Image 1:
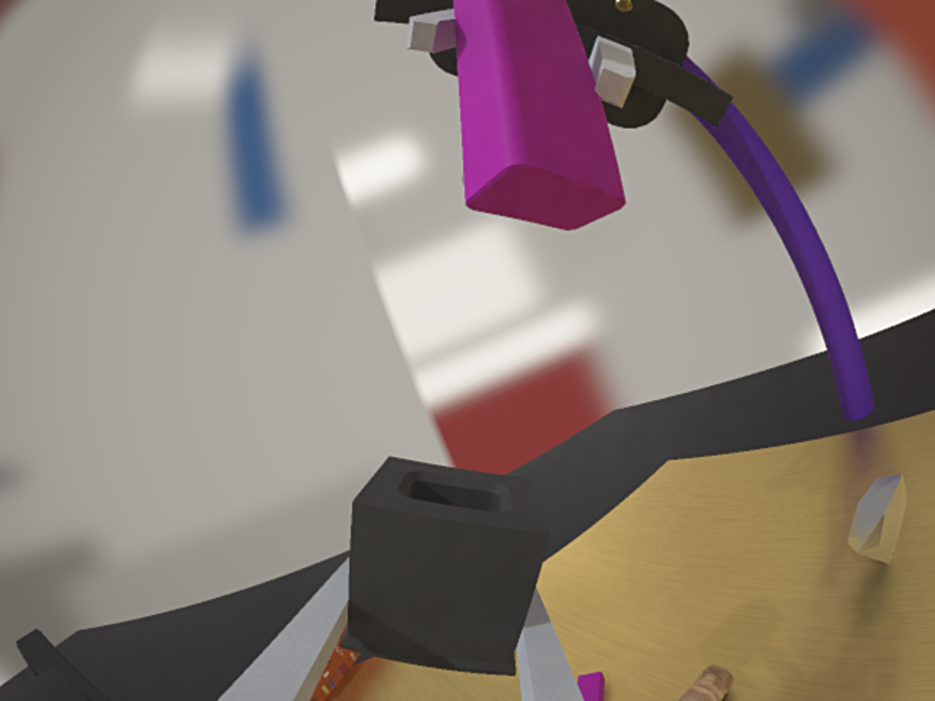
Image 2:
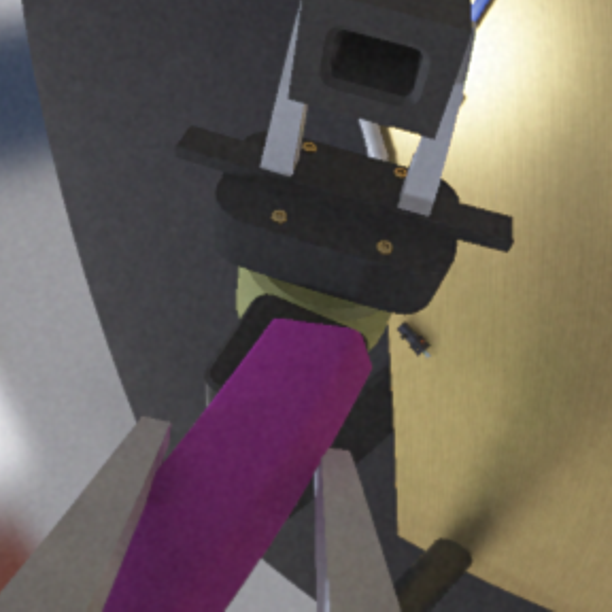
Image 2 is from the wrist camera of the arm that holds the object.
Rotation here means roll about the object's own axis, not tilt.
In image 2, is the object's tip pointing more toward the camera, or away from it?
away
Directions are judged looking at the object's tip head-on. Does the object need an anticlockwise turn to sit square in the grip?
yes
